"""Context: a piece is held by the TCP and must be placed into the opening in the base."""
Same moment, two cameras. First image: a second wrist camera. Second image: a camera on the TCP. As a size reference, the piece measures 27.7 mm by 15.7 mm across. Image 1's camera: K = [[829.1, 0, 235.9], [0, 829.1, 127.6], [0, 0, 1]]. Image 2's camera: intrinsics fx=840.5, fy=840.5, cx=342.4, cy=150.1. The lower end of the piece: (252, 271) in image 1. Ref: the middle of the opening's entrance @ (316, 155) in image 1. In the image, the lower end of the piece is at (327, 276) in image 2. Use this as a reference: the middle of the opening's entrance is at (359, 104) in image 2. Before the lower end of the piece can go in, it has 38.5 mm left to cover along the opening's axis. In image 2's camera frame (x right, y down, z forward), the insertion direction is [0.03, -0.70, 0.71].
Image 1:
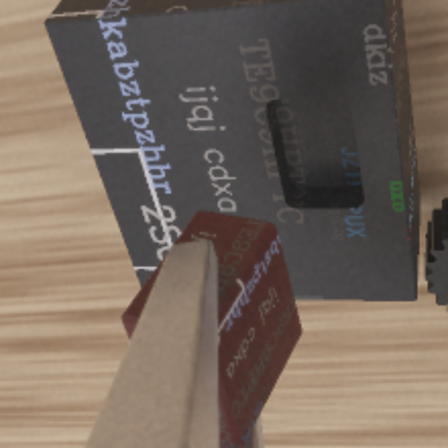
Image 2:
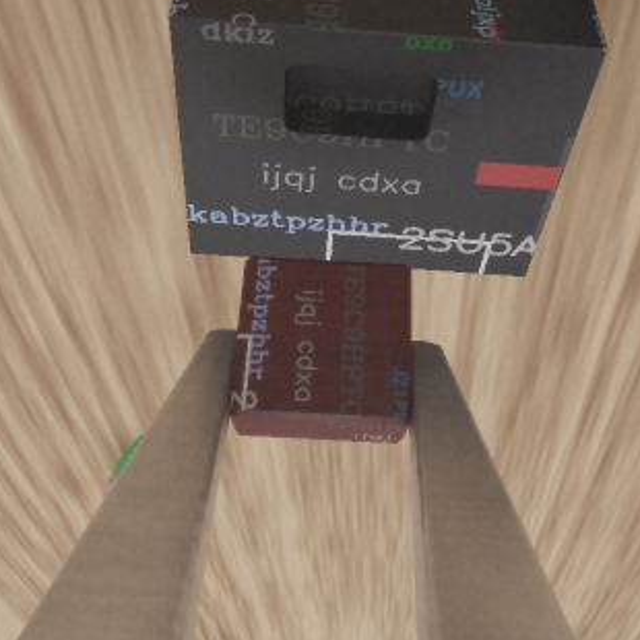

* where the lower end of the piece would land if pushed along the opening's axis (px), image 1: (285, 141)

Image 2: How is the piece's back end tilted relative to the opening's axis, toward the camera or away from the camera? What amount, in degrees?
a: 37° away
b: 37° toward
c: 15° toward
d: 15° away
d
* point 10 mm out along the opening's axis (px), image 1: (310, 185)

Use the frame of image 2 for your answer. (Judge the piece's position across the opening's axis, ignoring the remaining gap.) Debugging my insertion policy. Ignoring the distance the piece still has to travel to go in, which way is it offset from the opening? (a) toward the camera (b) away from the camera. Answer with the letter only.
b

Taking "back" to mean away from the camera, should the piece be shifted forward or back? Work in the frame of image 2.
forward
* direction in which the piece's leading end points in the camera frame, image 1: [0.44, -0.58, 0.68]
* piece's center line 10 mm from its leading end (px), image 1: (227, 312)

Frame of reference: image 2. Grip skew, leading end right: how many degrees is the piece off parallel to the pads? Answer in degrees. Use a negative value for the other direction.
-1
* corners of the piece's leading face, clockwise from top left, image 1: (201, 210), (274, 222), (301, 329), (233, 313)

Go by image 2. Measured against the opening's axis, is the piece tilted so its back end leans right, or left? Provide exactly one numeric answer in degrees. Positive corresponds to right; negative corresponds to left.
0
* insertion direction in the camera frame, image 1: [0.20, -0.59, 0.79]
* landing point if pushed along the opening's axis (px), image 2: (336, 125)
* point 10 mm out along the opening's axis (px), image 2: (358, 138)

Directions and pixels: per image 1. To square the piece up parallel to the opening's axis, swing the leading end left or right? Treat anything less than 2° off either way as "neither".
left

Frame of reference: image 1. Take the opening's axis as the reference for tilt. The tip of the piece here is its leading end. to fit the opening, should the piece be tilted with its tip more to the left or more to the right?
left

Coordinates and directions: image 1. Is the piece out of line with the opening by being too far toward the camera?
Yes

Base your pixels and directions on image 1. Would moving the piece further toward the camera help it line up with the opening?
No

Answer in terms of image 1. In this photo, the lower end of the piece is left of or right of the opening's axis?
left

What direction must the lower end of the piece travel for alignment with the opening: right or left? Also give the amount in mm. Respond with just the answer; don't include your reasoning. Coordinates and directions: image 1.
right, 7.1 mm
